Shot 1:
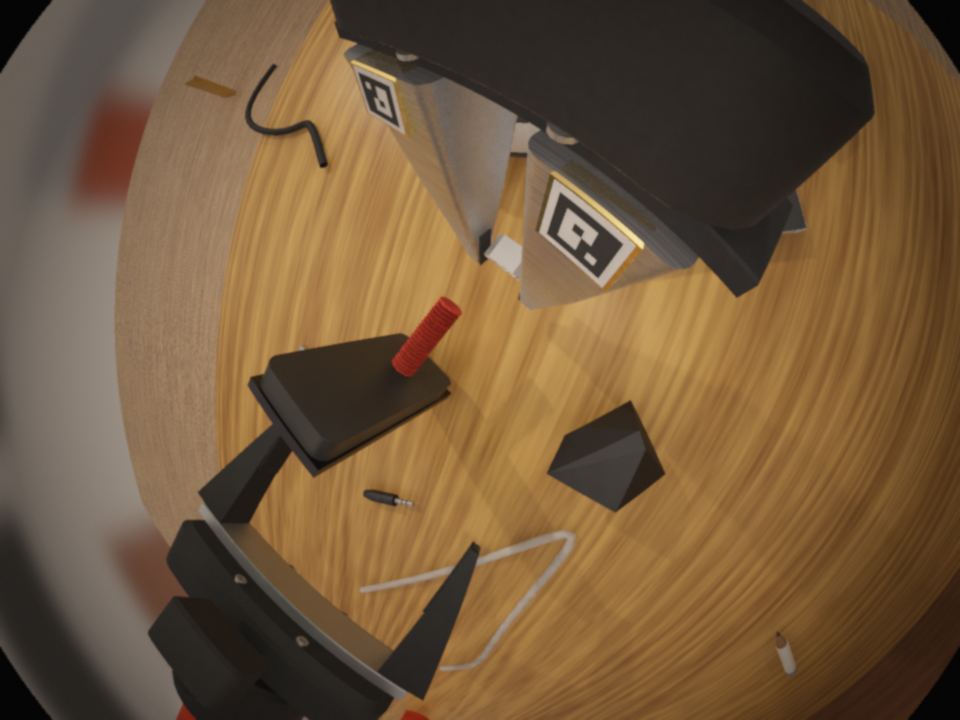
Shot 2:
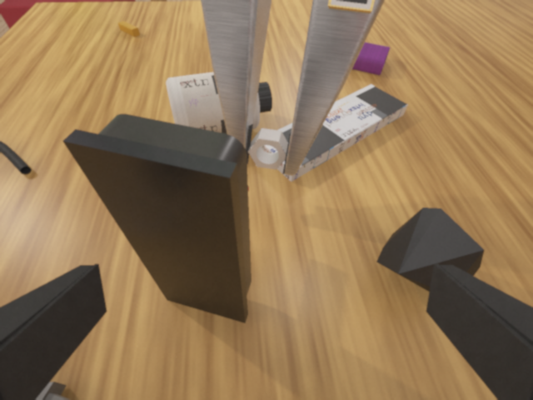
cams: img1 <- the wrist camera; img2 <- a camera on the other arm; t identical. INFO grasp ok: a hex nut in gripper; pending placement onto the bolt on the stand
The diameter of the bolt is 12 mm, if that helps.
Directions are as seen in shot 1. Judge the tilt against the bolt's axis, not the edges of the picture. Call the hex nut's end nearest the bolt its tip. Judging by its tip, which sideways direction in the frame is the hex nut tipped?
Right
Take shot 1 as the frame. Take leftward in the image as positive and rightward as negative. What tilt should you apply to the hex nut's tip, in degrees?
3.2°
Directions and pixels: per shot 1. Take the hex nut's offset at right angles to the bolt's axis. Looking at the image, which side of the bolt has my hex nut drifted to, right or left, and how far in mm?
Right, 8 mm
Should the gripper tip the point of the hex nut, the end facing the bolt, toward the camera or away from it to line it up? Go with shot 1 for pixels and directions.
Away from it
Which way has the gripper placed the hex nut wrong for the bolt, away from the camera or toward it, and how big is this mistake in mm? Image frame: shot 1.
Toward the camera, 3 mm.
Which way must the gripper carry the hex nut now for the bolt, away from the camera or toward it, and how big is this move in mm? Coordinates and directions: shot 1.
Away from the camera, 3 mm.
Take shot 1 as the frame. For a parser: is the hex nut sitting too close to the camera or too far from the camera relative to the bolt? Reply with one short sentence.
It is too close to the camera.
